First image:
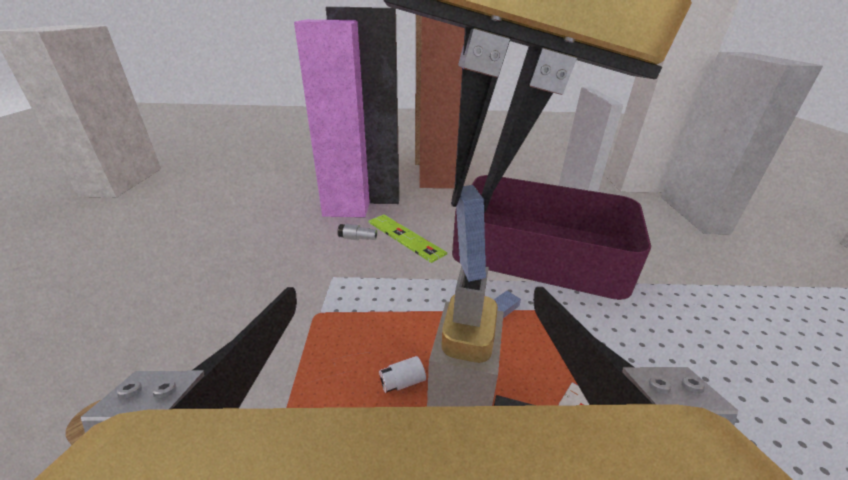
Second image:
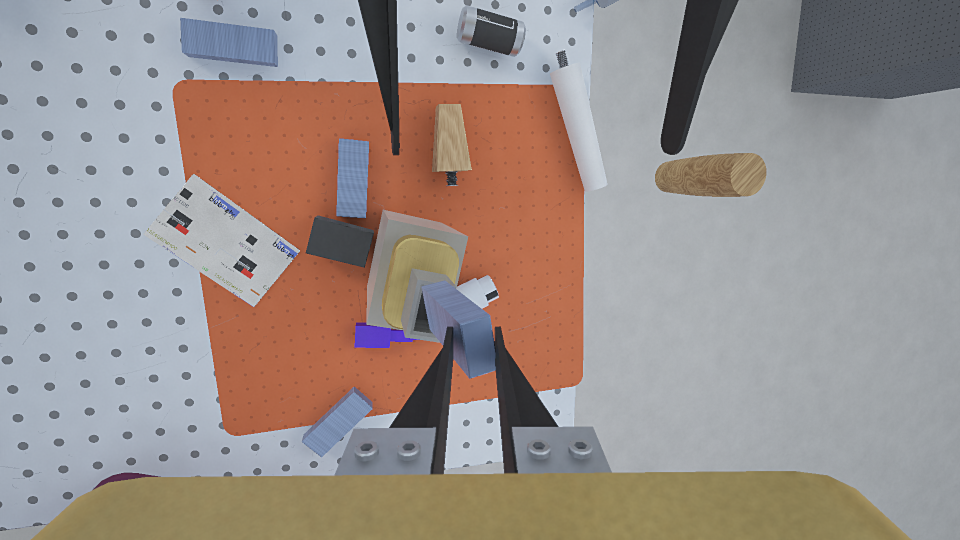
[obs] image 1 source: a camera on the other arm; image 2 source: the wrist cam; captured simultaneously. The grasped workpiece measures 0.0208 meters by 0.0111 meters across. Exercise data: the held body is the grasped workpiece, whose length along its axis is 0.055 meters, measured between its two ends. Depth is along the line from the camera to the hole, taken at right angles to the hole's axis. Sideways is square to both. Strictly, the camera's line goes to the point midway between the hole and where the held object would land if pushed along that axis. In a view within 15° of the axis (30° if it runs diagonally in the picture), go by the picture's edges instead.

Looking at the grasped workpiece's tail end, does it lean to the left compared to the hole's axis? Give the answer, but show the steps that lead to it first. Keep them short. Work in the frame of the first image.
Leading end at (472, 270)
50 mm back along its center line: (469, 200)
If it were straight, that would be at (480, 201)
The difference has a component of 11.5 px to the left
At about 1.75 px/mm, that's 11.5 / 1.75 = 6.6 mm
Its tail end leans asin(6.6 / 50) = 8° that way, so its leading end points to the right
Answer: Yes
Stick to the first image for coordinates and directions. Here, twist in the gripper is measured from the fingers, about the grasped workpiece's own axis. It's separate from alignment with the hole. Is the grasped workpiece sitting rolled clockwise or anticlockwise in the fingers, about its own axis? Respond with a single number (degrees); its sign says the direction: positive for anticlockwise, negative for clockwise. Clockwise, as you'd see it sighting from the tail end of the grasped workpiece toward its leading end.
10
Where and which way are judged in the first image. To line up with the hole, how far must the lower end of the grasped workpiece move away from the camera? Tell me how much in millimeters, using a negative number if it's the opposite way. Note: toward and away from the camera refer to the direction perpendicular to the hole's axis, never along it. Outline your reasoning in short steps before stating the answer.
The first image: leading end at (472, 270), hole at (472, 277)
The second image: leading end at (437, 304), hole at (430, 311)
Let g be the gap along the axis, d the offset away from the first image's camera, and s the offset to the right in the first image
s ≈ -0.5 mm
In the first image it looks 4.3 mm out along the axis: 0.79 g + 0.62 d = 4.3
In the second image it looks -1.6 mm out along the axis: 0.29 g + 0.79 d - 0.54 s = -1.6
Solving: g = 10.3 mm, d = -6.1 mm
Answer: 6.1
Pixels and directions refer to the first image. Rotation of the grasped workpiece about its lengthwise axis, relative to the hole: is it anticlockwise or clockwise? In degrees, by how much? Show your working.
Across its leading end, its midline runs from (465, 272) to (480, 269)
Matched to the hole, that would run from (464, 270) to (480, 271)
So it's rolled about 23° anticlockwise
Answer: Anticlockwise, 23 deg
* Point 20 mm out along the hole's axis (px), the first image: (475, 253)
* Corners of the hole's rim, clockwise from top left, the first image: (466, 266), (483, 269), (479, 289), (461, 286)
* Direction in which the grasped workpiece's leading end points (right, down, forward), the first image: [0.11, 0.85, 0.51]
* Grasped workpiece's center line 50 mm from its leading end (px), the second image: (475, 342)
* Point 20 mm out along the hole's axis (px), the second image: (436, 324)
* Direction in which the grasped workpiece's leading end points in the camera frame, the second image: [-0.36, -0.20, 0.91]
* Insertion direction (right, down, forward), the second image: [-0.24, -0.17, 0.95]
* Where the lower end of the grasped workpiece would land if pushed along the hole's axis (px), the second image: (434, 299)
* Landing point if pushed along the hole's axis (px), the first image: (471, 283)
